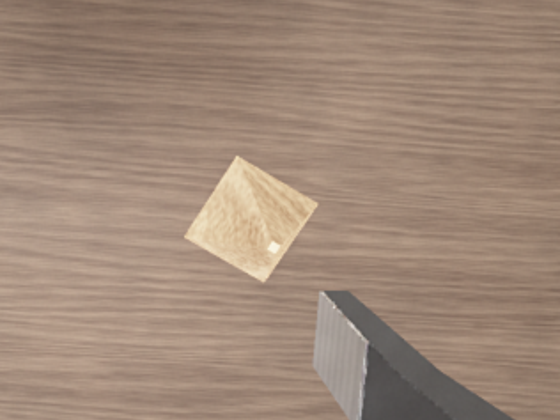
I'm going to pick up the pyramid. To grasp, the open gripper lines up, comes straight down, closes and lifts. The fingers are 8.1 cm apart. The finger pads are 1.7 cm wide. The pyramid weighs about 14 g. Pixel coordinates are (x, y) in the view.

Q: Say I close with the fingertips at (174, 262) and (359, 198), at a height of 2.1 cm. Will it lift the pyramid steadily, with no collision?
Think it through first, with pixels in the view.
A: Way in: clear.
The fingers overlap it by 1.3 cm from their tips.
They meet a corner or a slope.
That's too steep for friction to hold.
Answer: No
